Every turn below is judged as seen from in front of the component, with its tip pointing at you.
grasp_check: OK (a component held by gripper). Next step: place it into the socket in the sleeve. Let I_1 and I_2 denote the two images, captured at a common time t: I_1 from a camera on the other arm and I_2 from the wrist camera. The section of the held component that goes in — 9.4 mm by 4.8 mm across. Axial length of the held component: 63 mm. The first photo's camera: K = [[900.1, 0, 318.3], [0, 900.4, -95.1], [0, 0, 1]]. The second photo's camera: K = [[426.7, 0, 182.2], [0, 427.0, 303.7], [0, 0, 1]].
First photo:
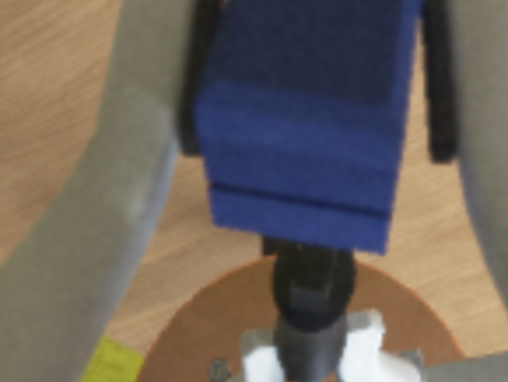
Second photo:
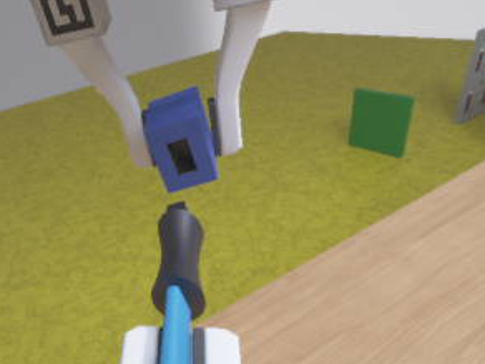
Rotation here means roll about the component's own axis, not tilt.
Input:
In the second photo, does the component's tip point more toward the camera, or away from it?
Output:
Away
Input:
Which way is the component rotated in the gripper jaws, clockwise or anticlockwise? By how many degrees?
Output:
20 degrees clockwise
